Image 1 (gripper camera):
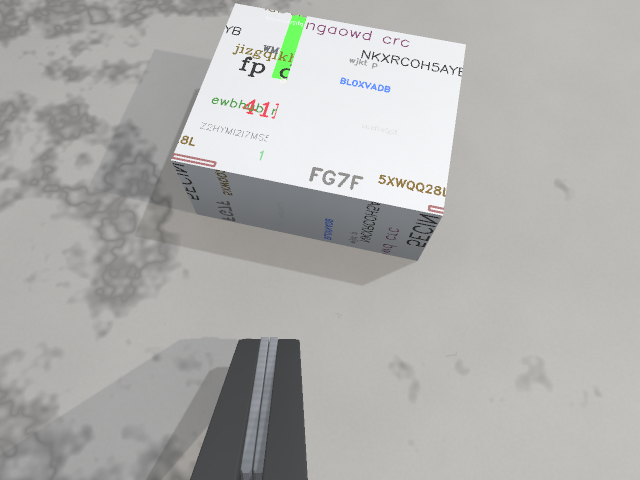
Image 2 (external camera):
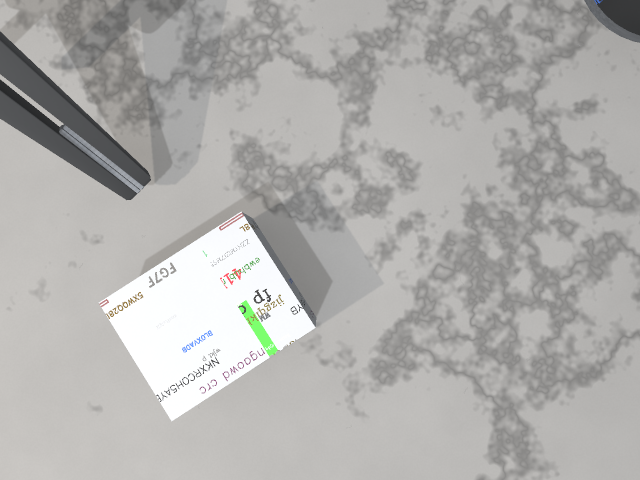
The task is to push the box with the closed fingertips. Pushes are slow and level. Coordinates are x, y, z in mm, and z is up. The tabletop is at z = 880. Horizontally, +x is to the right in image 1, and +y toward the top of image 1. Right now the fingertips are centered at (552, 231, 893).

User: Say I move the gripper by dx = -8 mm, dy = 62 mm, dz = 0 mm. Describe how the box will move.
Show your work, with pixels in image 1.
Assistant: The push goes from (270, 350) to (251, 138).
In image 1, it goes mostly up.
The center of mass is at (326, 132).
The push's line passes left of the center of mass.
Pushing up, left of the center of mass, turns it clockwise.
Answer: It slides, and turns clockwise by about 25° (seen from above).
